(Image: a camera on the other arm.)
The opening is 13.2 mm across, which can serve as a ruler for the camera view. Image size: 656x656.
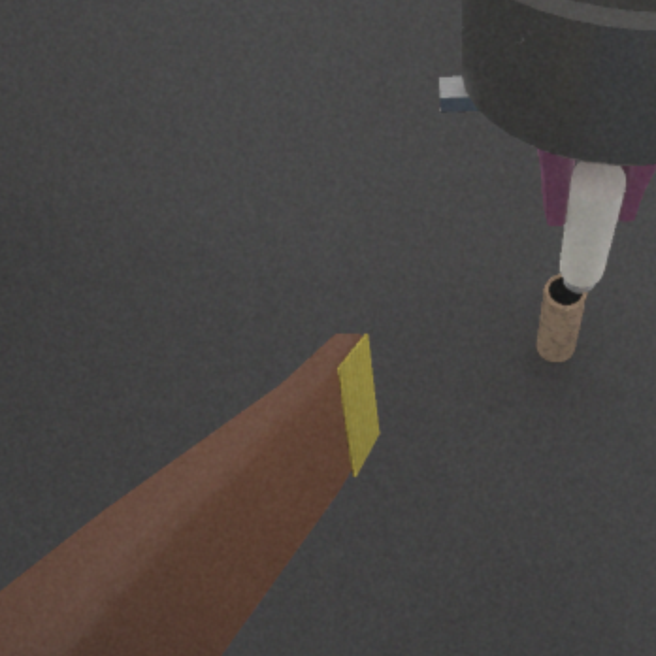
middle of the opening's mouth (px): (565, 291)
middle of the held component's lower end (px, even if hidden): (579, 278)
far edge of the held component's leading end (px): (582, 264)
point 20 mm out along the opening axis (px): (571, 260)
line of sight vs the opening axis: 34°
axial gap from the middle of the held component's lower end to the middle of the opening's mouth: 1.4 mm
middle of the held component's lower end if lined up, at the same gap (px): (565, 289)
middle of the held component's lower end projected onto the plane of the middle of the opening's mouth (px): (579, 280)

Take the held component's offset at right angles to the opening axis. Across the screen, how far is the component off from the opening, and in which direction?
4.4 mm to the right

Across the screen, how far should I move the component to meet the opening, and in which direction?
4.4 mm to the left

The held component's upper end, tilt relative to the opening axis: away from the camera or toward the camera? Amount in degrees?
12° toward

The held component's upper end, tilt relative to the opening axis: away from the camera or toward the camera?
toward

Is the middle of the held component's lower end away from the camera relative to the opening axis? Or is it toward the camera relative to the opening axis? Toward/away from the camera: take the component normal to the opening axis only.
away
